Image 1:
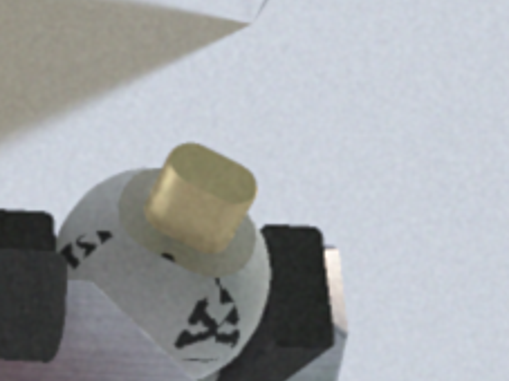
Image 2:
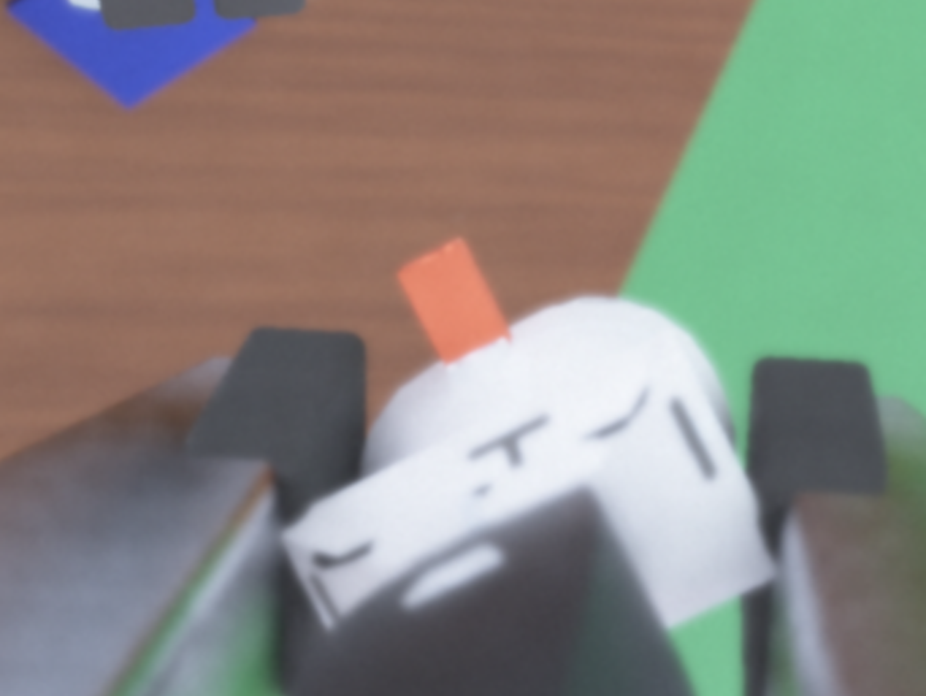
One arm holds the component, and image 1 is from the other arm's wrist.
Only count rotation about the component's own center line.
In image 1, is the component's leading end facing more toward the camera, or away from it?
Toward
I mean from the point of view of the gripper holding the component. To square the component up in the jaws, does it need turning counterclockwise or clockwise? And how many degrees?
Clockwise, 30°
